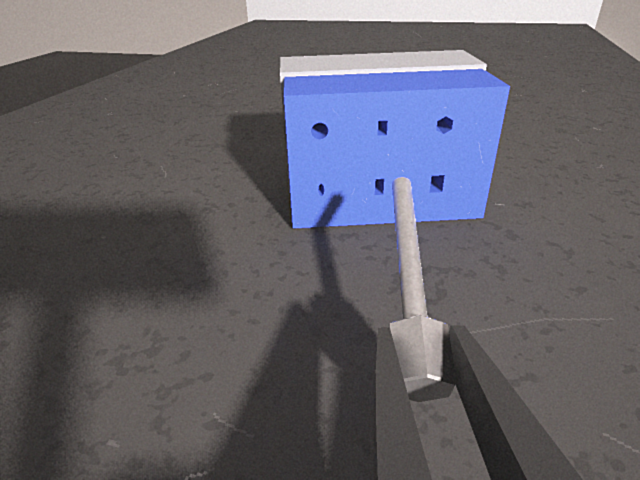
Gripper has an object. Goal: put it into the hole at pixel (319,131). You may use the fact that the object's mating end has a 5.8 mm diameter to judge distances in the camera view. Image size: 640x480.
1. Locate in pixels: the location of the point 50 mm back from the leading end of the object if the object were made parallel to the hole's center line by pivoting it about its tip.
(450,284)
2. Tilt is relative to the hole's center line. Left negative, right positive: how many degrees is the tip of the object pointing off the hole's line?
11°
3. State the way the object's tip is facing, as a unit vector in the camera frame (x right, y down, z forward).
[0.04, -0.77, 0.64]
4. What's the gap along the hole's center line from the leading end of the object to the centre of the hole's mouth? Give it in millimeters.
39.4 mm
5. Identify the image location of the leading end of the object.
(401,182)
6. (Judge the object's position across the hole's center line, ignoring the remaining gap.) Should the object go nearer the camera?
Yes
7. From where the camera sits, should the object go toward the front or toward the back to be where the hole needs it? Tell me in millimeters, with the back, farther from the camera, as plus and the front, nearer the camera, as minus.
-10.4 mm
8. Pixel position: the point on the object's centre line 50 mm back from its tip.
(416,326)
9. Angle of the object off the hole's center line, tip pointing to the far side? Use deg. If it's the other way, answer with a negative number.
-14
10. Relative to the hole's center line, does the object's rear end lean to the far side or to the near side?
Far side
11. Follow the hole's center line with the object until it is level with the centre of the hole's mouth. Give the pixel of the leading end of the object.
(379,136)
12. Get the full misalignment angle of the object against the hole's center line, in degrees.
18°
